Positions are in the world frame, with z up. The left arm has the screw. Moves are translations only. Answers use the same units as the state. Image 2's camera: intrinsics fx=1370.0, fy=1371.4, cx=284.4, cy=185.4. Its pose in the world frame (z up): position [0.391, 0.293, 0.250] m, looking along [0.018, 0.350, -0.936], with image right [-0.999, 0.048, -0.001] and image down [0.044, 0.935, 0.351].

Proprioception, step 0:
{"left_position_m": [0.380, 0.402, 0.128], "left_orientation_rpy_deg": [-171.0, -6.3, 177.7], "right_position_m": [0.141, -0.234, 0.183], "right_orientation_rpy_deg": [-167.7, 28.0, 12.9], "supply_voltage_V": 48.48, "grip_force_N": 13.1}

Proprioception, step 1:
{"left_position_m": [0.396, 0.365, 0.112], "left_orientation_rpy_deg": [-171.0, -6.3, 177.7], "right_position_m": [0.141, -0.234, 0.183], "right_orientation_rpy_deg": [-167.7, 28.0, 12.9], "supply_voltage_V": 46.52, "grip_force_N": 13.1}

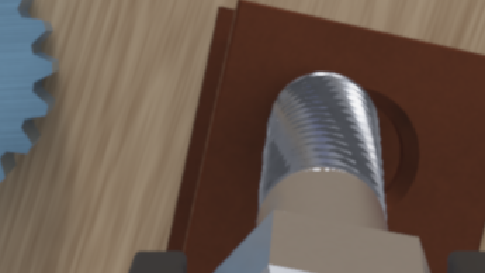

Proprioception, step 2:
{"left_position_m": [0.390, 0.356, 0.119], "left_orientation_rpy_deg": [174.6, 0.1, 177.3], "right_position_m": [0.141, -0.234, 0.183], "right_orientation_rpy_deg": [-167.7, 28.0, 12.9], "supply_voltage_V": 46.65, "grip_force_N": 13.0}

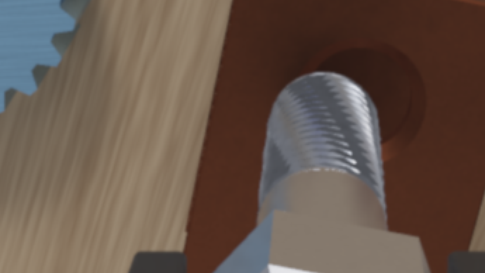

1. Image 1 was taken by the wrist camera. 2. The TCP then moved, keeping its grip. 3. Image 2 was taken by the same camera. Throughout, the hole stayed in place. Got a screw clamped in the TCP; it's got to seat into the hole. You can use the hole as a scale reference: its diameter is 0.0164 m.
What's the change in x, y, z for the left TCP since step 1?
[-0.006, -0.009, 0.007]
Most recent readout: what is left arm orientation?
[174.6, 0.1, 177.3]
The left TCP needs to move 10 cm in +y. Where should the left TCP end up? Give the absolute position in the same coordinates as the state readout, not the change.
[0.390, 0.456, 0.119]
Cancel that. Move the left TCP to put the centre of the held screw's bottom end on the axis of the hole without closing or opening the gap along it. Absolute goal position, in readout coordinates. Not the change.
[0.384, 0.356, 0.119]
